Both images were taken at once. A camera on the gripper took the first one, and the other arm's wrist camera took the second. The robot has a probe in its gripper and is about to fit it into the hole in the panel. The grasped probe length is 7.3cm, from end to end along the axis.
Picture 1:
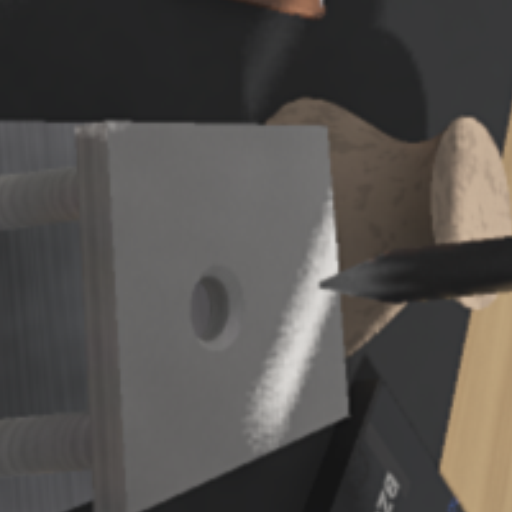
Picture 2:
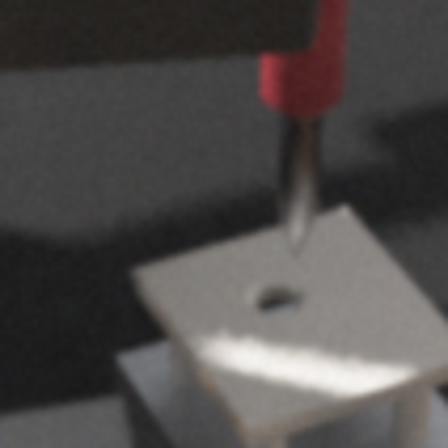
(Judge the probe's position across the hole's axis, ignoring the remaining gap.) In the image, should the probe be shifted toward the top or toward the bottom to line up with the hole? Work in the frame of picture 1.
Toward the bottom
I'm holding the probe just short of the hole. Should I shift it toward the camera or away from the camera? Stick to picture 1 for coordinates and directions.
I should shift it toward the camera.
